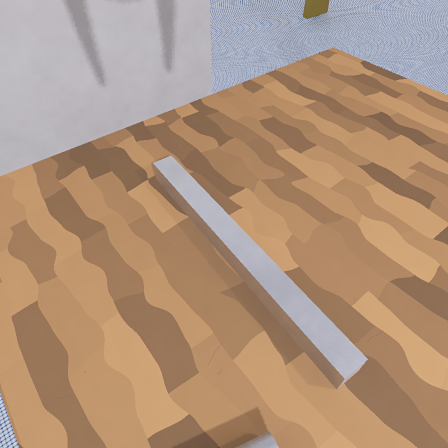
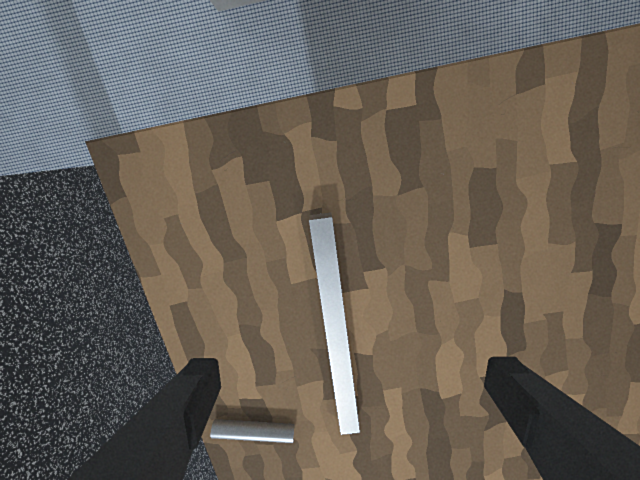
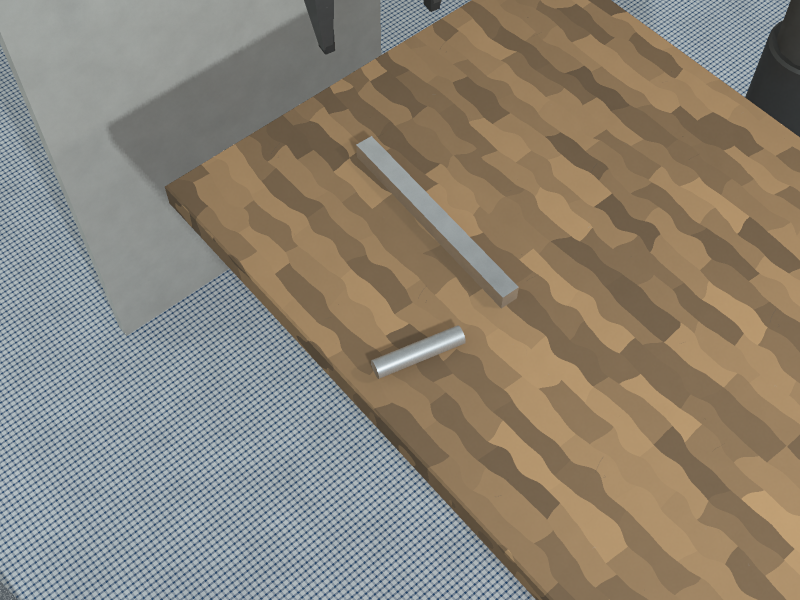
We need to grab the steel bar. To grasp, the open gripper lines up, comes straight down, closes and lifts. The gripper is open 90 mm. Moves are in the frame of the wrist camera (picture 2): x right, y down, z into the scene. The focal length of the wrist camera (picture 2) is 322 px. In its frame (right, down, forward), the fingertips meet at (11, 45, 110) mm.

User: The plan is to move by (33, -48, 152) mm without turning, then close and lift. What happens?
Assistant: A finger hits the steel bar on the way in.

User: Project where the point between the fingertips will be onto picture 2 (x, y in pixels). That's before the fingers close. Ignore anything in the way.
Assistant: (373, 236)

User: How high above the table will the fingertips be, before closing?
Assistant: 11 mm

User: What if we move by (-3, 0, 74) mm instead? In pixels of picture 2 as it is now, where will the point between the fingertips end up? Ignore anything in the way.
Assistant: (334, 319)

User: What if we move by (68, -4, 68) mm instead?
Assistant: (462, 314)

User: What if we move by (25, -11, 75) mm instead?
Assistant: (382, 299)

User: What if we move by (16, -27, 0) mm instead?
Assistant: (400, 292)

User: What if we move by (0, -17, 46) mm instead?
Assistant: (342, 297)

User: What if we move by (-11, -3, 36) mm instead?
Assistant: (319, 333)

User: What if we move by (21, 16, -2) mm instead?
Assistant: (415, 421)

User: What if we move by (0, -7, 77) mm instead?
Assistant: (339, 305)
